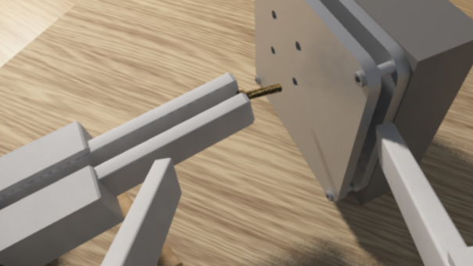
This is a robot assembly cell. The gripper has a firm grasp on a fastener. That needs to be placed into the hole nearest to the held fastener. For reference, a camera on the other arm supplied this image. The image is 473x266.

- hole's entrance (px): (294, 82)
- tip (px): (280, 87)
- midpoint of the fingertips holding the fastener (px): (243, 96)
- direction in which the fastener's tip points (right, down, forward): [0.92, -0.21, 0.32]
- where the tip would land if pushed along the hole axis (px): (294, 82)
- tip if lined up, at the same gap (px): (280, 87)
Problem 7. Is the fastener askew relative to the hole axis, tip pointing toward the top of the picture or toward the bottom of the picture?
down
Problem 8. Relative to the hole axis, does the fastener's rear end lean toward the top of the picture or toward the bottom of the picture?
up
